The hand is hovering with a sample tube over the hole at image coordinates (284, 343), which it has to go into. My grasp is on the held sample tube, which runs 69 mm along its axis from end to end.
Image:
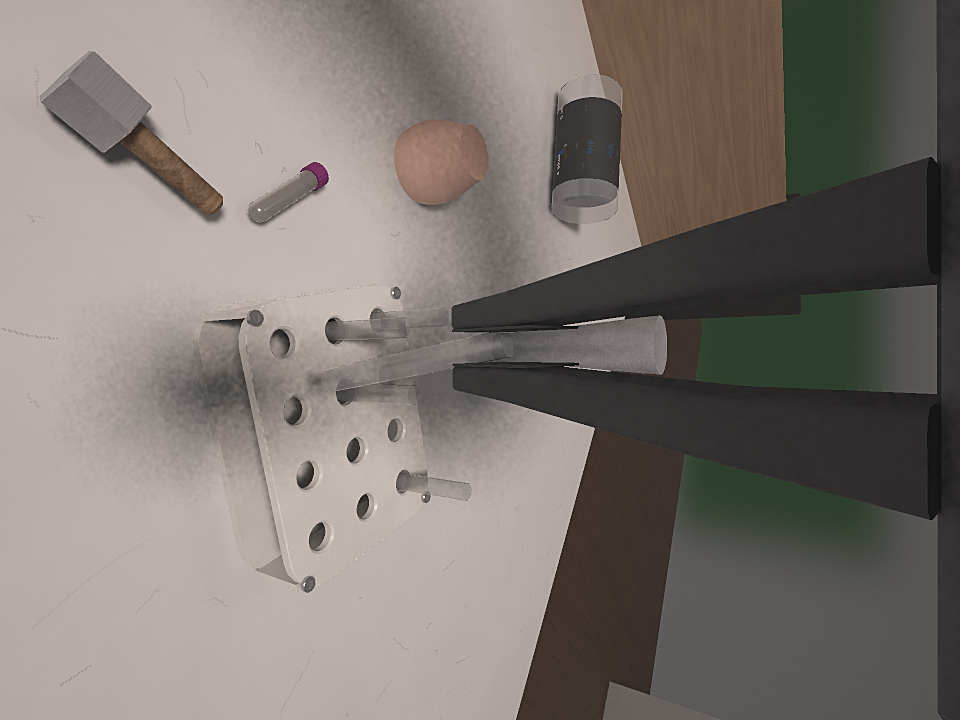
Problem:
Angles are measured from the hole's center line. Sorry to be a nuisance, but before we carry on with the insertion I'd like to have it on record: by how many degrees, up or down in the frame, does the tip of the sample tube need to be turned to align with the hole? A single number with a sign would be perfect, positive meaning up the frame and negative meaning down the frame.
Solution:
+10.0°
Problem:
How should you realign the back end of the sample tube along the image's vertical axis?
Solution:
Tilt it down
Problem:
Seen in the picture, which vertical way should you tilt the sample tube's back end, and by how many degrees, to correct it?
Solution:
Down, 10.0°
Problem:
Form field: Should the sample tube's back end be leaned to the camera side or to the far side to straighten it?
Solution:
The back end should be leaned 5.0° to the camera side.
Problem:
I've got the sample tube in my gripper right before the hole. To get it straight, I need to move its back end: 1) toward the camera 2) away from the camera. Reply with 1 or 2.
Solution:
1
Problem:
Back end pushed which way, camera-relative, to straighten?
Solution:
Toward the camera.
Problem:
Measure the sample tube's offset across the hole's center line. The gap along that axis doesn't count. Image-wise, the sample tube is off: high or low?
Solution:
Low
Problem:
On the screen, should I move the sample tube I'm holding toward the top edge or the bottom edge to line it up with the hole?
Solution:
top
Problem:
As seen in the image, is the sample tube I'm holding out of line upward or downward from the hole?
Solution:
downward
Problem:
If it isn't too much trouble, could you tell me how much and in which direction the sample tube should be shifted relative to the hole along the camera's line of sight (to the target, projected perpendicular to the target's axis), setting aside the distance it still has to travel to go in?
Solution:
6.3 mm away from the camera
